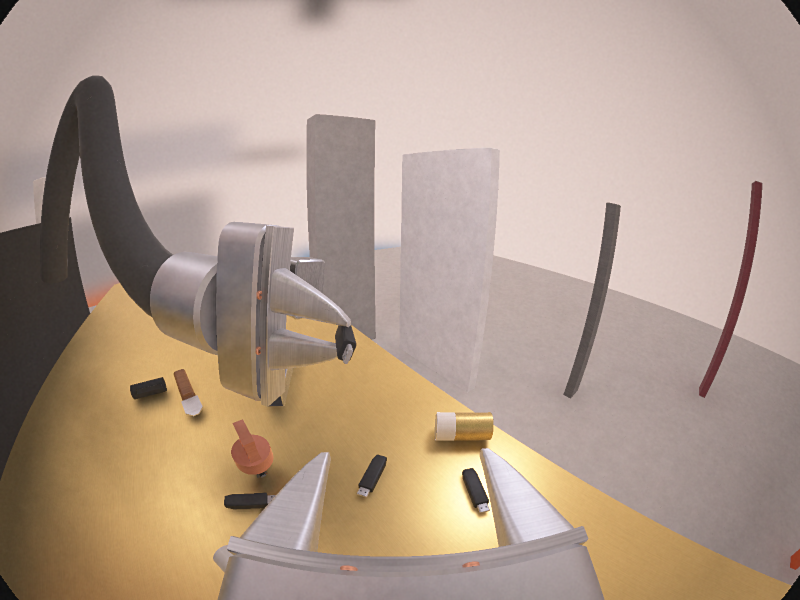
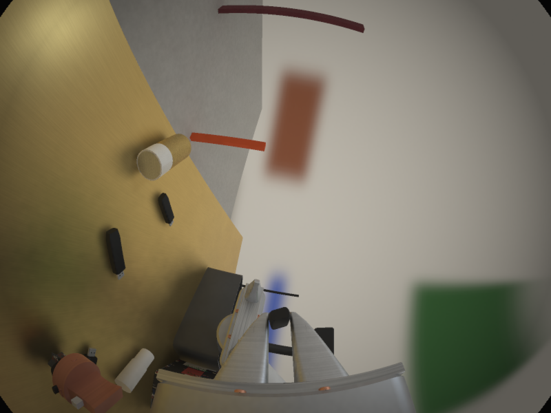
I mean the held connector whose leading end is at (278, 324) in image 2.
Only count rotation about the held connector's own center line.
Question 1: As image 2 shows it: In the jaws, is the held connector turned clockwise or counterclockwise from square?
counterclockwise

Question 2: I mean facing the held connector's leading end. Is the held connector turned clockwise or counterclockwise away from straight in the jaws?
clockwise
